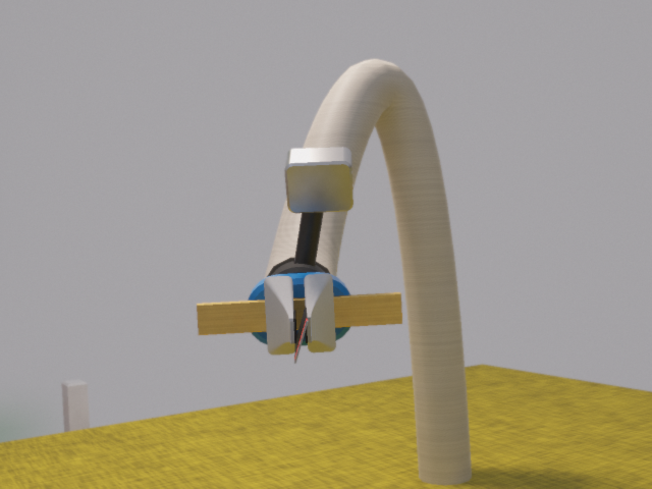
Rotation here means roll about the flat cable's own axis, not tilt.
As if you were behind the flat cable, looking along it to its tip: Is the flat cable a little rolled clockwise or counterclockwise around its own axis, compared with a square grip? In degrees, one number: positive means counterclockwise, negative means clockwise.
+19.2
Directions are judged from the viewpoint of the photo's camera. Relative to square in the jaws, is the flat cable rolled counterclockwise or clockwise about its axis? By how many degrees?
Clockwise, 19.2 degrees
